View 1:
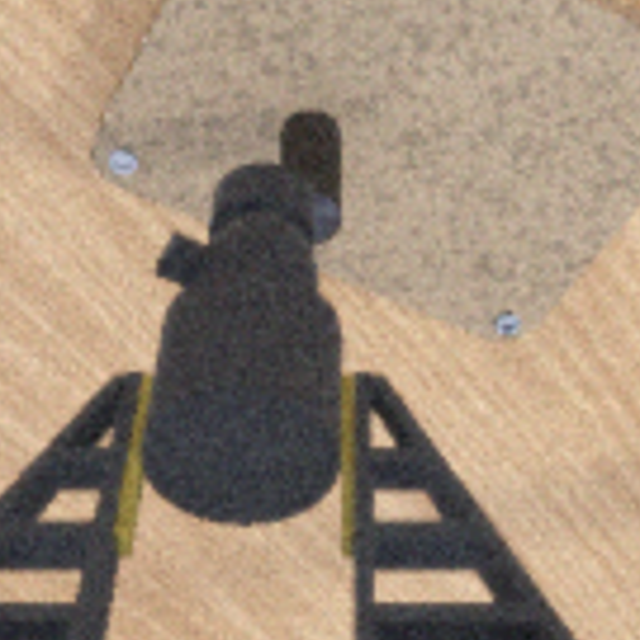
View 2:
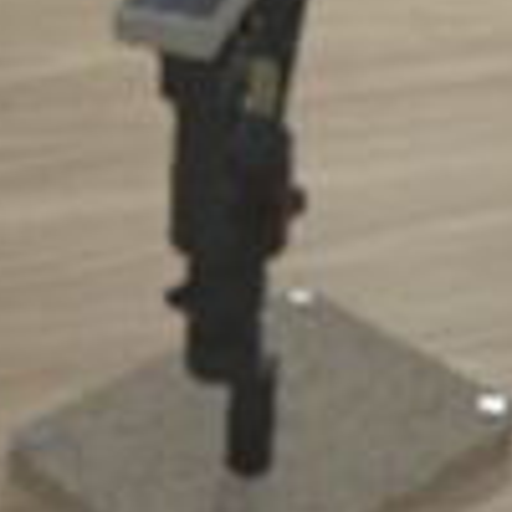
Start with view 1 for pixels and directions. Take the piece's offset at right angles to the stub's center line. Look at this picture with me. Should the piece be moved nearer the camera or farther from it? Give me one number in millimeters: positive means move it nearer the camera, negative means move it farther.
-4.0 mm
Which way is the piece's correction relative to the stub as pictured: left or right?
Right
